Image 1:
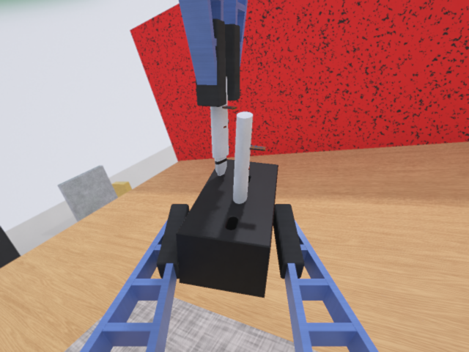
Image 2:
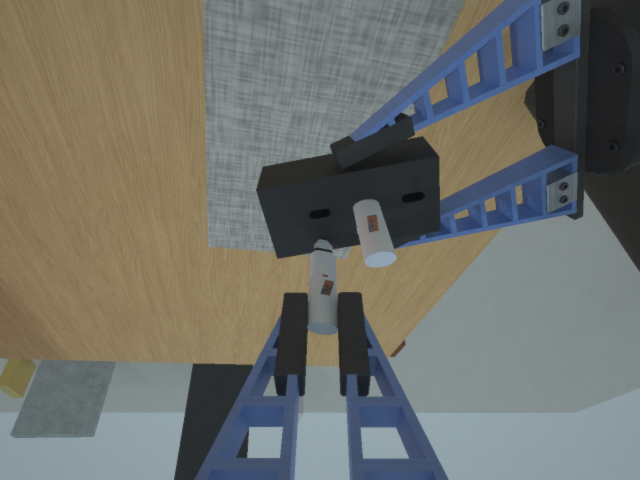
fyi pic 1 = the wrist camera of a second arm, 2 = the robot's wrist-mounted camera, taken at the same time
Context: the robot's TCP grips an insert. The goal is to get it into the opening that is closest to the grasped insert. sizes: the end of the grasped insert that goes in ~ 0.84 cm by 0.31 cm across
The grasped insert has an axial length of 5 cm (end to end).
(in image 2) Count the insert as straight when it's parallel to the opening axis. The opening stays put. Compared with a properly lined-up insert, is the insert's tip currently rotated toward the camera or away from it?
The tip is rotated 3.7° toward the camera.
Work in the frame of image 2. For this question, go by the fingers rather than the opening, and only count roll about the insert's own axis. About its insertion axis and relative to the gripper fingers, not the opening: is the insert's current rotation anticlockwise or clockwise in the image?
clockwise
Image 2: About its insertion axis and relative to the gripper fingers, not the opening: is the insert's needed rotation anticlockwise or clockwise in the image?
anticlockwise
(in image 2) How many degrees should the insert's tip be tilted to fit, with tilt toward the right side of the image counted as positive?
-2.1°
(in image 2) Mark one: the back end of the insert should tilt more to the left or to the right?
right
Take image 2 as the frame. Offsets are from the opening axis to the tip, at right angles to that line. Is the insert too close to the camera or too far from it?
Too far
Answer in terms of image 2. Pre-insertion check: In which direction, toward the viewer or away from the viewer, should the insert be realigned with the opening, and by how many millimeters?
Toward the viewer, 14.0 mm
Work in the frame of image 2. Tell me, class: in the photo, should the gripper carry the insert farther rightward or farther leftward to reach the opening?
It should carry it farther leftward.
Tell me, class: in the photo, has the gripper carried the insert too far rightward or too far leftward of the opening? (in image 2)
It has carried it too far rightward.
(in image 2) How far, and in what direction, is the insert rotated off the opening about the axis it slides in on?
24.5 degrees clockwise
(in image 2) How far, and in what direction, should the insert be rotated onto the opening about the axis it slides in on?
24.5 degrees counterclockwise
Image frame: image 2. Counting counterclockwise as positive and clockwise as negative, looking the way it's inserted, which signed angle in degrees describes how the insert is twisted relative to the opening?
-24.5°
